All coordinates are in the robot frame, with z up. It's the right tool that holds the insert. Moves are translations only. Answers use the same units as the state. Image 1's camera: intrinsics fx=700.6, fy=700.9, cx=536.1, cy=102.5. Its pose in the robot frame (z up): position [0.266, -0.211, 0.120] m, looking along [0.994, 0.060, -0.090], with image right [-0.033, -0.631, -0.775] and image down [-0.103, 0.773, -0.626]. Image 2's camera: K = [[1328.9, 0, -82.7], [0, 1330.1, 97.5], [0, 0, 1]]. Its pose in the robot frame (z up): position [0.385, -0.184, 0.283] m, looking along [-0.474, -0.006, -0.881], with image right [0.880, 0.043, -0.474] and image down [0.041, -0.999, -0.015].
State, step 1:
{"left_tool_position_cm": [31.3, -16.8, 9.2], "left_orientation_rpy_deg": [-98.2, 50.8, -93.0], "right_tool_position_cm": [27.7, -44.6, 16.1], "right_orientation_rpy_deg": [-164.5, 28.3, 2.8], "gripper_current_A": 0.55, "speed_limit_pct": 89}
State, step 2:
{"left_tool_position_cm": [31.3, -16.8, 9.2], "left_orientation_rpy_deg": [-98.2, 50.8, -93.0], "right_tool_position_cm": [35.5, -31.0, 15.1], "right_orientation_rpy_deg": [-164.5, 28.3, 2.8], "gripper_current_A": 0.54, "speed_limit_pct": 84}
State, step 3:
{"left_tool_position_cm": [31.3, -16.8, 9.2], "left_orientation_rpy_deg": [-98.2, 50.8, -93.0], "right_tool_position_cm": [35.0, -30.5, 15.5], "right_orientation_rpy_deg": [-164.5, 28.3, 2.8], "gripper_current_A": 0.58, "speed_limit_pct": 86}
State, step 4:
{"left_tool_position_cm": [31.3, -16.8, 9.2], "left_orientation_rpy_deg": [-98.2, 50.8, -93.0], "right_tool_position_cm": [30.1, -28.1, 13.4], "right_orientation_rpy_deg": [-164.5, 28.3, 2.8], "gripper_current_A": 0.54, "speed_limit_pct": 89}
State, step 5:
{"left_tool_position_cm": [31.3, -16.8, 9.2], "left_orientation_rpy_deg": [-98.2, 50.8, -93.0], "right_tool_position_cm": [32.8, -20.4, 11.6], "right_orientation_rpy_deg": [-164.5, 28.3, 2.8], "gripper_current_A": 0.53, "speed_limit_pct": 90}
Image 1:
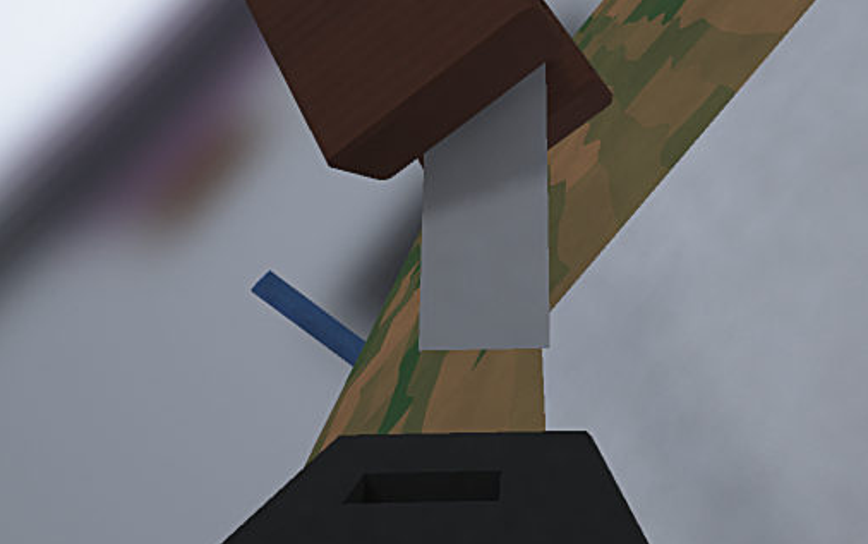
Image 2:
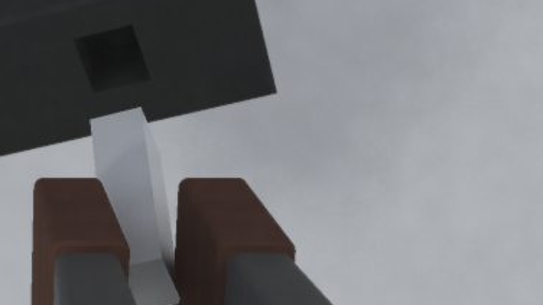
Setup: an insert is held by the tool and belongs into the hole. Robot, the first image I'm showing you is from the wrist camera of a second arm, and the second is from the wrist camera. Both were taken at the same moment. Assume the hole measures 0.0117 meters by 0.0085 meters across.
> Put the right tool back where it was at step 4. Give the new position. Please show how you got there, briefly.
Now at [32.8, -20.4, 11.6]
Move by [-2.7, -7.7, 1.8]
x: 32.8 - 2.7 = 30.1
y: -20.4 - 7.7 = -28.1
z: 11.6 + 1.8 = 13.4
So: [30.1, -28.1, 13.4]
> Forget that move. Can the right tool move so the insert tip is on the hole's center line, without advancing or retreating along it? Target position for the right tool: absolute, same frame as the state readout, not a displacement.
[32.8, -20.1, 11.9]
